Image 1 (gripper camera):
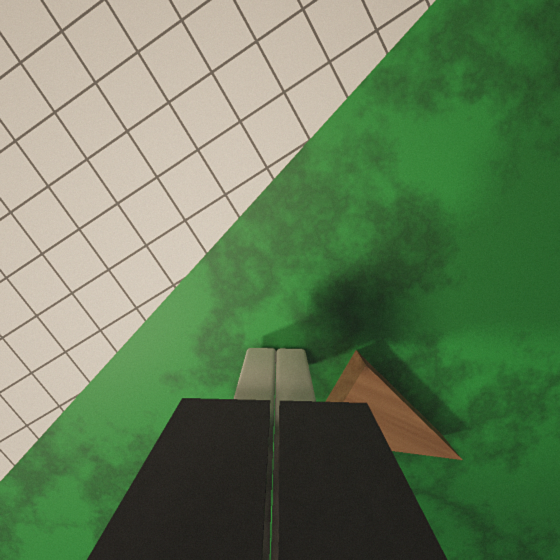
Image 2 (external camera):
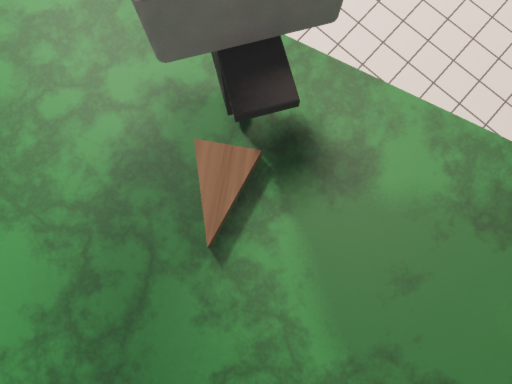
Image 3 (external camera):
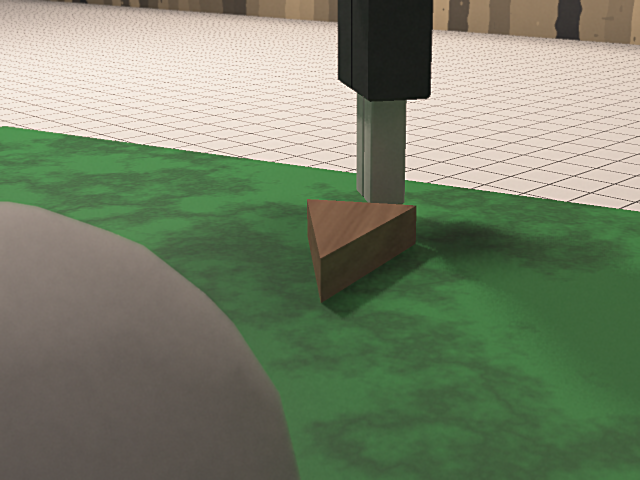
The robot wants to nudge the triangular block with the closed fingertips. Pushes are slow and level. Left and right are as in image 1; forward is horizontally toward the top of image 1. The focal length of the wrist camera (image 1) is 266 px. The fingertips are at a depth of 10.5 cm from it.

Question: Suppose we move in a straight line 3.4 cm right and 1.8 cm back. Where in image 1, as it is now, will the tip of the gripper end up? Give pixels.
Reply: (360, 402)

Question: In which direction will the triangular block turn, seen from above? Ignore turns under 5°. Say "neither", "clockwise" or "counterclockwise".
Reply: neither

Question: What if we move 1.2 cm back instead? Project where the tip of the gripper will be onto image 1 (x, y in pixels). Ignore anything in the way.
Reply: (276, 389)
